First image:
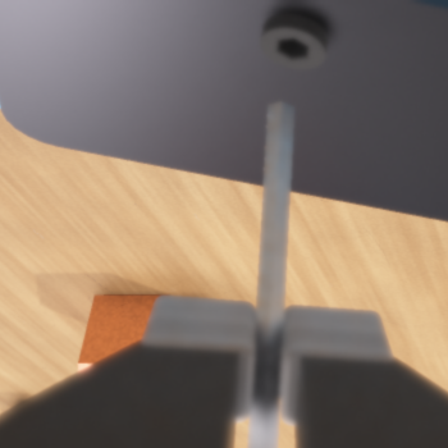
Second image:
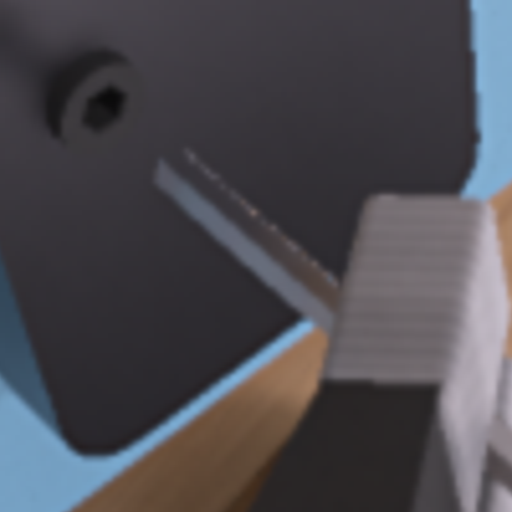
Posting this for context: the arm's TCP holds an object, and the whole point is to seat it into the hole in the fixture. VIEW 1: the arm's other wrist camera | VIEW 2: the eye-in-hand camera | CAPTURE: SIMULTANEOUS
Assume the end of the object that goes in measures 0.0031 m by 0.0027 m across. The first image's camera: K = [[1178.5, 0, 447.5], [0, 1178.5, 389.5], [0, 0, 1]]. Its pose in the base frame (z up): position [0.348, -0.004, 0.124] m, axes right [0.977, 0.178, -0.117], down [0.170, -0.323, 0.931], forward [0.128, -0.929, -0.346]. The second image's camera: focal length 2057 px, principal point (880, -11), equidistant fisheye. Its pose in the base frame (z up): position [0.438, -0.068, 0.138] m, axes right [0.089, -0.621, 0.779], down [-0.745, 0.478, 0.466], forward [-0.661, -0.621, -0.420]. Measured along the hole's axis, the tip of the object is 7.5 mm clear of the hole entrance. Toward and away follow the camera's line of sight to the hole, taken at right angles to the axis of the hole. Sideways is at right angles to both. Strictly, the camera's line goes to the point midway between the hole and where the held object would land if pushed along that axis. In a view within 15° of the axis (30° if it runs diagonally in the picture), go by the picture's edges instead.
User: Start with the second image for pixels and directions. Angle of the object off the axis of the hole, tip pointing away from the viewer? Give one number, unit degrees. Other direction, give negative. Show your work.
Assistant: If it were straight, the object would be seen about 52° from end-on
It's seen about 44° from end-on
Its back end leans 52 - 44 = 8° toward the viewer, so its tip points away from the viewer
=> 8
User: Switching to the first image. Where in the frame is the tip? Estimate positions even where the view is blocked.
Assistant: (281, 109)
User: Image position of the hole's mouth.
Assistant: (292, 49)
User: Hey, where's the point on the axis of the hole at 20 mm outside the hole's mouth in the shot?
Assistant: (261, 212)
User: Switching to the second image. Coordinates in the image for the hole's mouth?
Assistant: (104, 110)
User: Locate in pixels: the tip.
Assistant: (172, 167)
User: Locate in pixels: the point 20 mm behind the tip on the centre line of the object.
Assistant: (353, 326)
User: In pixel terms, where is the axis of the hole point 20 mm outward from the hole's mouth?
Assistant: (293, 273)
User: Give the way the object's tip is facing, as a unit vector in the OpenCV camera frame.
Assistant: [-0.74, -0.41, 0.53]
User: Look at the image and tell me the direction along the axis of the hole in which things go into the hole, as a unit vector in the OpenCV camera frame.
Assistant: [-0.78, -0.47, 0.42]
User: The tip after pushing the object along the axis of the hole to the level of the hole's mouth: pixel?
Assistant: (106, 109)
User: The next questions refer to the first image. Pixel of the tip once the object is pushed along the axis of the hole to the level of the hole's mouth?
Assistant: (292, 50)
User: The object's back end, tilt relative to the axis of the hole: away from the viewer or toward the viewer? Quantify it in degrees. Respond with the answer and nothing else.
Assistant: 4° toward
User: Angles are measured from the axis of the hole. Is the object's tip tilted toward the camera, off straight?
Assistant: No.
